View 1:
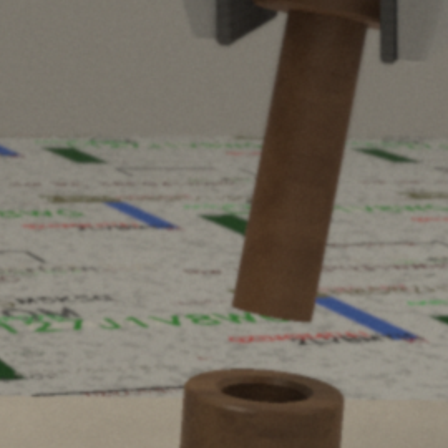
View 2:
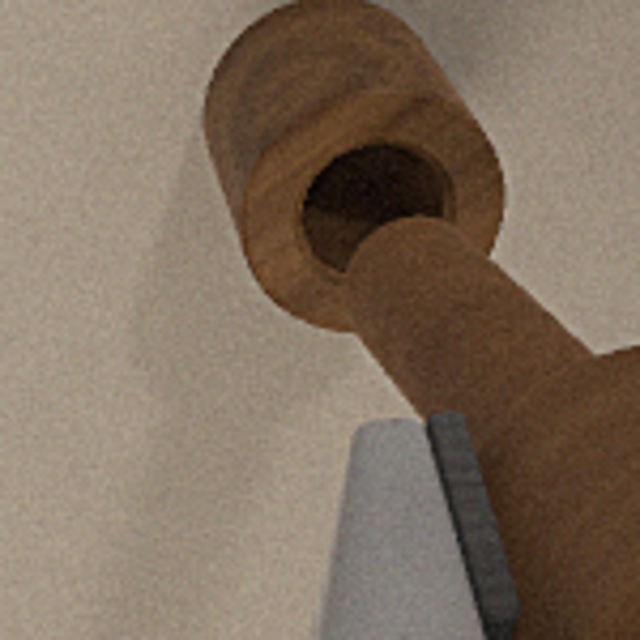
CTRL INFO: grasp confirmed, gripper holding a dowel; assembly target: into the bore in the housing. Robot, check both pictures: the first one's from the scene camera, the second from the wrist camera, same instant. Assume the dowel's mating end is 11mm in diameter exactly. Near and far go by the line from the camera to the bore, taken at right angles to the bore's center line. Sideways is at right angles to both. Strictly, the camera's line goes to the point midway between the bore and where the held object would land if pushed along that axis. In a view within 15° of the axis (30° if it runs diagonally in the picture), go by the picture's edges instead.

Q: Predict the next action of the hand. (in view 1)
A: Swing the dowel's tail end 6° left and 7° closer to the camera, pivoting on its tip. Shift the dowel 0.9 mm farther from the camera. Then push it straight in.
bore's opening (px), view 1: [264, 389]
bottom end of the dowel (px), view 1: [271, 313]
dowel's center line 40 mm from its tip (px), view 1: [327, 20]
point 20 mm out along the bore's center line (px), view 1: [275, 243]
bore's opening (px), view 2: [375, 215]
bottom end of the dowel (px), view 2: [412, 286]
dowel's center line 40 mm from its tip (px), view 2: [622, 516]
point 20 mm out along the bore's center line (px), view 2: [436, 341]
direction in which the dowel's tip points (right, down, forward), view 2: [-0.05, -0.21, 0.98]
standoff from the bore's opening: 10.6 mm
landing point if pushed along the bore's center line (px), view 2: [381, 223]
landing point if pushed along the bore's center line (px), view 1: [265, 390]
